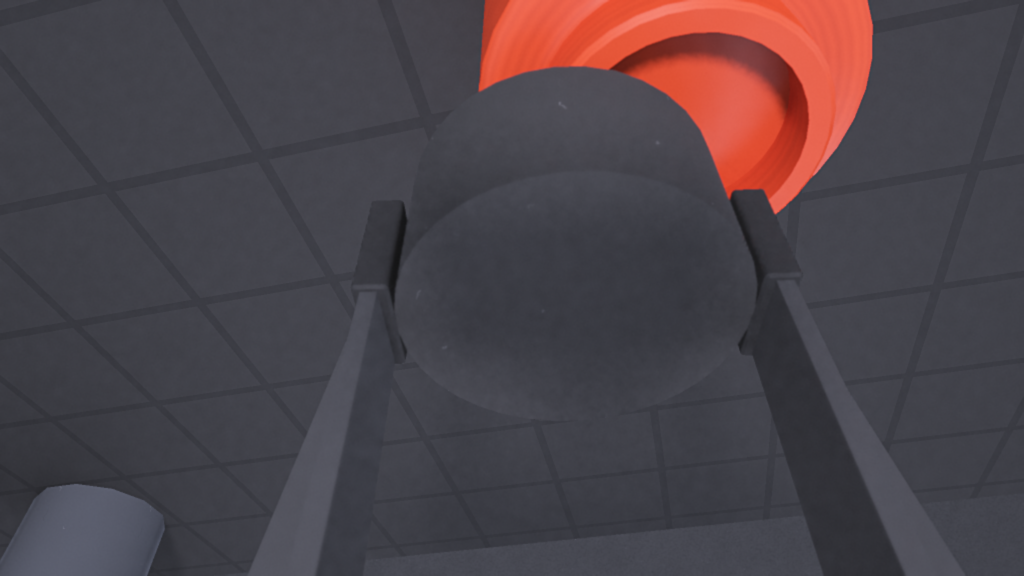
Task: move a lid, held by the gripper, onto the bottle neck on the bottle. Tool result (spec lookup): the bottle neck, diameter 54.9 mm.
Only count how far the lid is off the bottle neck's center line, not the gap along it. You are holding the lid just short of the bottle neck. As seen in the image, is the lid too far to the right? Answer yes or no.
No
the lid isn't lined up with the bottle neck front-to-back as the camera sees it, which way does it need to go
forward, toward the camera
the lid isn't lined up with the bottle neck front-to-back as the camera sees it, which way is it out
back, away from the camera
